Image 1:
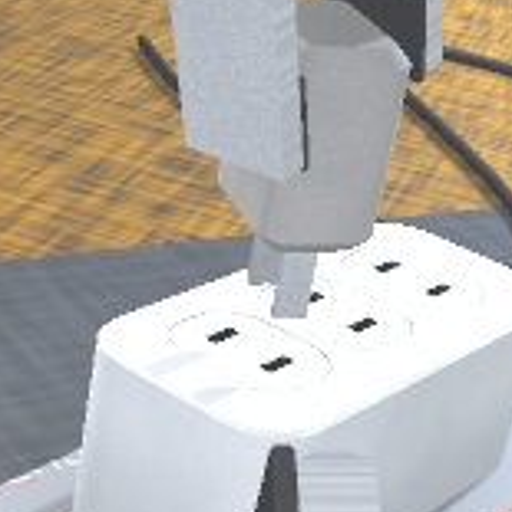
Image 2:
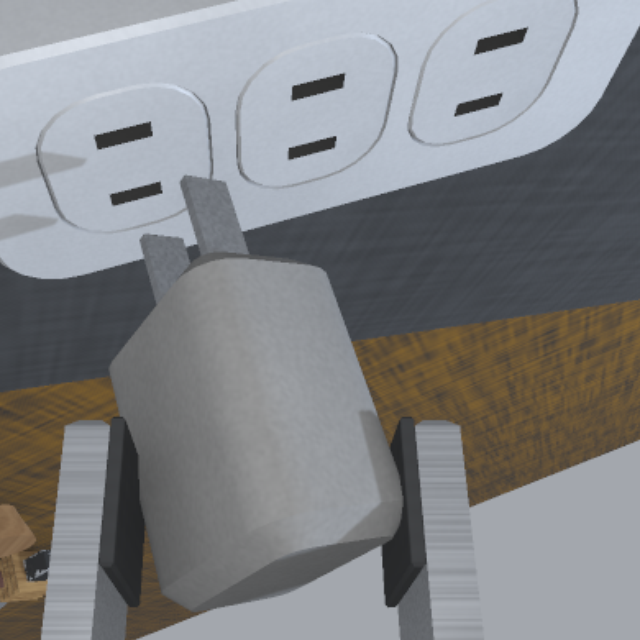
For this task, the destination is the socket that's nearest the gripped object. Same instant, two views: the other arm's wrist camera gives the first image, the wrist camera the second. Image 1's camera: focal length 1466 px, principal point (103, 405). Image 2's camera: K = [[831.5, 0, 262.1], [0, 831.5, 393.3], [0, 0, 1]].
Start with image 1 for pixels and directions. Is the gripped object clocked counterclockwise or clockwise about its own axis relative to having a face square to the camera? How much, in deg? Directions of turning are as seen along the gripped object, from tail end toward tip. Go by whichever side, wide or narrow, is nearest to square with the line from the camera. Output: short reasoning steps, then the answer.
Across its tip, its midline runs from (259, 300) to (291, 299)
Square to the camera, that would run from (258, 297) to (292, 303)
So it's rolled about 25° counterclockwise
=> 25 degrees counterclockwise
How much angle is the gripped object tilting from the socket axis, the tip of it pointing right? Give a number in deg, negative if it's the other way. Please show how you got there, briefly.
Tip at (275, 300)
50 mm back along its center line: (326, 31)
If it were straight, that would be at (333, 29)
The difference has a component of 6.0 px left
At about 6.18 px/mm, that's 6.0 / 6.18 = 1.0 mm
Its tail end leans asin(1.0 / 50) = 1° that way, so its tip points right
=> 1
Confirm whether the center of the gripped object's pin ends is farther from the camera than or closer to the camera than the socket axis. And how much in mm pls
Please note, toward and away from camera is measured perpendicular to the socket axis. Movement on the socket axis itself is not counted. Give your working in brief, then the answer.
Image 1: tip at (275, 300), socket at (249, 349)
Image 2: tip at (180, 209), socket at (130, 166)
Let g be the gap along the axis, d the offset away from image 1's camera, and s the offset to the right in image 1
s ≈ 2.7 mm
In image 1 it looks 9.7 mm out along the axis: 0.89 g + 0.46 d = 9.7
In image 2 it looks 4.7 mm across the axis (right is positive): 0.88 d + 0.48 s = 4.7
Solving: g = 8.9 mm, d = 3.9 mm
=> 3.9 mm farther
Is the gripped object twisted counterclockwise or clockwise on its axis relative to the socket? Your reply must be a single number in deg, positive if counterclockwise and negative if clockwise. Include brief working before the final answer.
Across its tip, its midline runs from (259, 300) to (291, 299)
Matched to the socket, that would run from (264, 305) to (286, 295)
So it's rolled about 32° clockwise
=> -32
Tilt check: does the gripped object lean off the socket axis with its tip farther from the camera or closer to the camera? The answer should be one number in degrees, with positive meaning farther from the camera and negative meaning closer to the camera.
2
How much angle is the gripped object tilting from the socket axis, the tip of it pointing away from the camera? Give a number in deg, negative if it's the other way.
2
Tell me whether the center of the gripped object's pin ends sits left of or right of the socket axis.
right
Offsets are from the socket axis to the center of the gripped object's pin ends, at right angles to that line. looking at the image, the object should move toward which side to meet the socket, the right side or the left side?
the left side
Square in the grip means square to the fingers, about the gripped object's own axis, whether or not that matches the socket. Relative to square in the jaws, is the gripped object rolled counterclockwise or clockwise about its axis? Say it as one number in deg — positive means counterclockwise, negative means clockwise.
-32
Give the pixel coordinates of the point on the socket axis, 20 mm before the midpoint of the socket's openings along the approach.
(270, 250)
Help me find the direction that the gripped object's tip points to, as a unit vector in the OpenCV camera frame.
[-0.10, 0.84, 0.54]
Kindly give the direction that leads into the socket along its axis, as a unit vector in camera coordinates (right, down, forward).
[-0.13, 0.85, 0.51]
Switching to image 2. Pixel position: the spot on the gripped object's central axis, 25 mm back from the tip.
(227, 370)
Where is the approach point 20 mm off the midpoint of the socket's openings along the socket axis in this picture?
(169, 285)
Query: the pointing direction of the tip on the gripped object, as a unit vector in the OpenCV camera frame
[-0.27, -0.89, 0.37]
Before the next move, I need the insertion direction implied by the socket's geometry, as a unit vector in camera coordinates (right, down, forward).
[-0.31, -0.88, 0.36]
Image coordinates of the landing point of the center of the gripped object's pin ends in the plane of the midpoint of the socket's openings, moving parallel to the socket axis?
(163, 159)
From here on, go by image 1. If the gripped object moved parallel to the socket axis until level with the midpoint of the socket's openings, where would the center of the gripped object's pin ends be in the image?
(266, 343)
